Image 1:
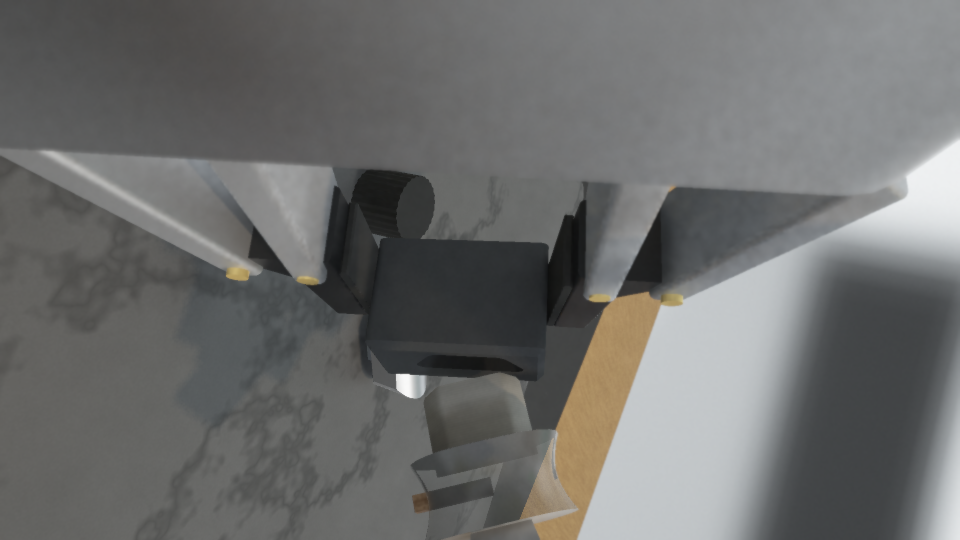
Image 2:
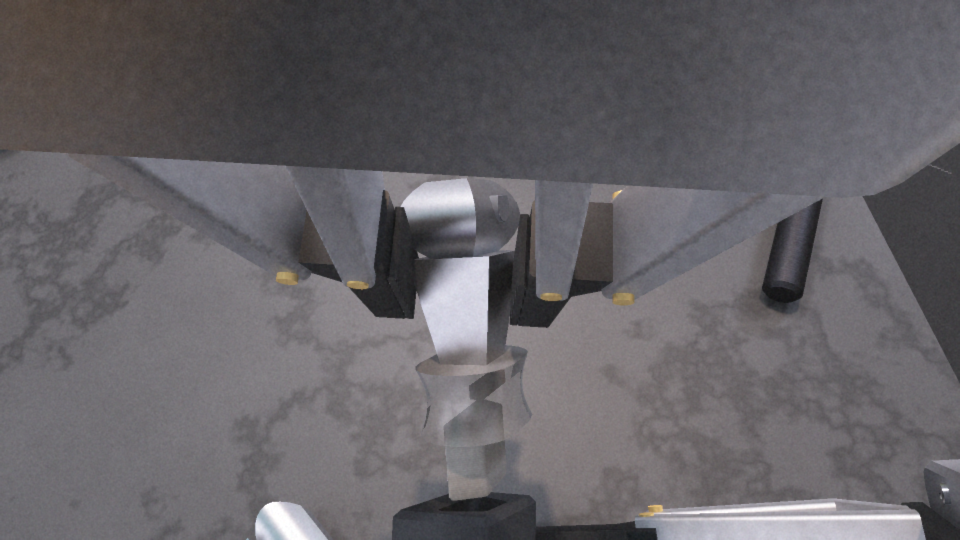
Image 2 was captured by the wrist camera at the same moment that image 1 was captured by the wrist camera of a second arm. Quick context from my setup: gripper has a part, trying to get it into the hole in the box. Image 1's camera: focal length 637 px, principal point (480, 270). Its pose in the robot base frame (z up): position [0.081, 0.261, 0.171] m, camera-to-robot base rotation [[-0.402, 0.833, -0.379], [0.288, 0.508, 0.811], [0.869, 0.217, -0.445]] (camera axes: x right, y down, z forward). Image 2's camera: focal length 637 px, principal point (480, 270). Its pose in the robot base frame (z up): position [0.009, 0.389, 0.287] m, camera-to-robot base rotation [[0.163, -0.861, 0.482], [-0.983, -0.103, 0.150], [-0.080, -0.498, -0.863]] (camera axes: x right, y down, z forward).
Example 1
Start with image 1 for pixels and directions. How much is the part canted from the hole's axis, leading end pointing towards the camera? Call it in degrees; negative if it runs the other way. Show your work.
If it were straight, the part would be seen about 76° from end-on
It's seen about 74° from end-on
Its back end leans 76 - 74 = 2° nearer to the camera, so its leading end points further from the camera
So: -2

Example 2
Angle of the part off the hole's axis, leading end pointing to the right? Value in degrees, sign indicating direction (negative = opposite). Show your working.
Leading end at (469, 384)
30 mm back along its center line: (496, 504)
If it were straight, that would be at (459, 507)
The difference has a component of 35.9 px to the right
At about 4.2 px/mm, that's 35.9 / 4.2 = 8.5 mm
Its back end leans asin(8.5 / 30) = 16° that way, so its leading end points to the left
So: -16

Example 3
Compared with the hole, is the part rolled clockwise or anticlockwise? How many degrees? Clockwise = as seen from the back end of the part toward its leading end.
1° clockwise

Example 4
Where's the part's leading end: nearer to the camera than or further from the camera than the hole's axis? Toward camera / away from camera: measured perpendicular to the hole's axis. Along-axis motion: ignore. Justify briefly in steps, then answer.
Image 1: leading end at (469, 384), hole at (468, 363)
Image 2: leading end at (482, 482), hole at (477, 504)
Let g be the gap along the axis, d the offset away from image 1's camera, and s the offset to the right in image 1
s ≈ 0.8 mm
In image 1 it looks 5.3 mm out along the axis: 0.96 g + 0.28 d = 5.3
In image 2 it looks 1.4 mm across the axis (right is positive): -0.89 d - 0.45 s = 1.4
Solving: g = 6.1 mm, d = -2.0 mm
So: Nearer

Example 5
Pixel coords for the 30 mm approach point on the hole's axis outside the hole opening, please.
(458, 481)

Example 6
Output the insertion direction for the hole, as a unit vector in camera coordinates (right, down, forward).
[0.07, -0.91, 0.41]

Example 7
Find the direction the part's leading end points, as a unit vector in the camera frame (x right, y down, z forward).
[-0.22, -0.88, 0.43]

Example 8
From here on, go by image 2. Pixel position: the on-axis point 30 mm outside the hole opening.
(479, 395)

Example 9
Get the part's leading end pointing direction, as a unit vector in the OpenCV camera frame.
[0.07, 0.99, 0.08]

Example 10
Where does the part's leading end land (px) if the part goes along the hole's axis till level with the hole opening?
(481, 505)

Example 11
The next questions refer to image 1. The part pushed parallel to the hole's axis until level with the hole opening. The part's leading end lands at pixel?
(471, 361)

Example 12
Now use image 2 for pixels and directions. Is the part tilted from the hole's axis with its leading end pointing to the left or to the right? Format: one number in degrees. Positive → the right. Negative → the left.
6

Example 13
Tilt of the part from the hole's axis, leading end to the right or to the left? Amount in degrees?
6° right
